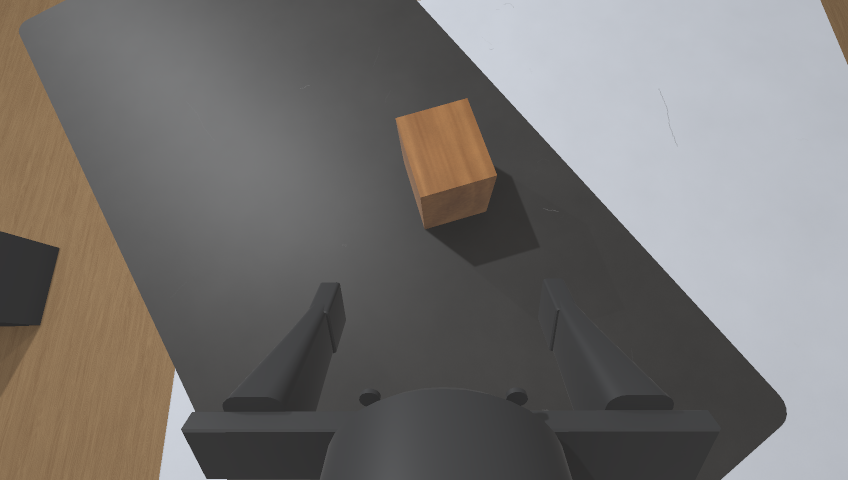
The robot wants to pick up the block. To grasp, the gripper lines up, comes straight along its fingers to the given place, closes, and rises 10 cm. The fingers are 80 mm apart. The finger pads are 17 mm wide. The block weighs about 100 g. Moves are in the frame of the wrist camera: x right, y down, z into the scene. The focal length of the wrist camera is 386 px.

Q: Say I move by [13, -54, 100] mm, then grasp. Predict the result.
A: It's held firmly, and lifts cleanly.
